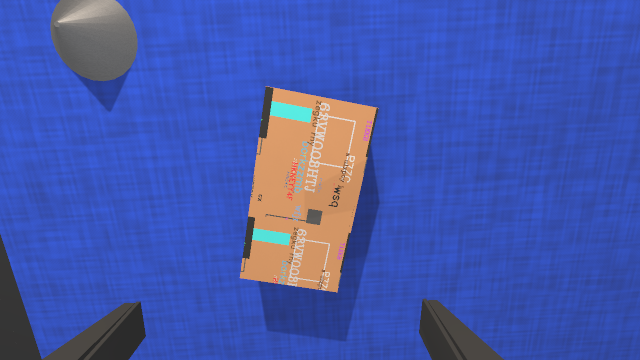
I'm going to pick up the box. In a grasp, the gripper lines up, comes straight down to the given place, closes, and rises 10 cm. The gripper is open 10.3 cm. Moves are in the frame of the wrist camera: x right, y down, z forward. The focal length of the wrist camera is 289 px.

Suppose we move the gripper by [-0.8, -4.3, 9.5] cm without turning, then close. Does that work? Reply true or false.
true

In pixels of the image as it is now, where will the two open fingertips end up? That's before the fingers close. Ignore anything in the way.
[215, 192] and [362, 192]

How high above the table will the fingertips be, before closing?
1.7 cm
